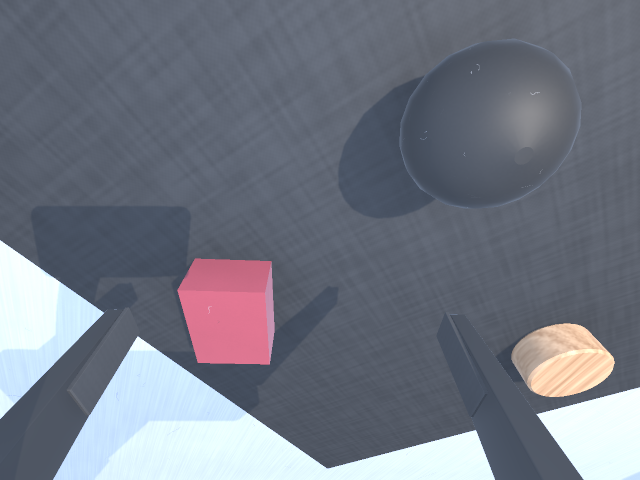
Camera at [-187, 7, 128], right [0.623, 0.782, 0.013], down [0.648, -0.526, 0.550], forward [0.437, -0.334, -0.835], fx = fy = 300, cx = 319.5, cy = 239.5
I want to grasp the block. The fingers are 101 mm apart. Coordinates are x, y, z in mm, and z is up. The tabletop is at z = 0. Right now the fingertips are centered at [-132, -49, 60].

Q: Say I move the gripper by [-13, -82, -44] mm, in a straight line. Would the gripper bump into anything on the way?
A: Yes.

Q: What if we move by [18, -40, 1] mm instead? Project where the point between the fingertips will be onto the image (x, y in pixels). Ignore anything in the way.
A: [245, 390]

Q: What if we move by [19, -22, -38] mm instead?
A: [286, 301]
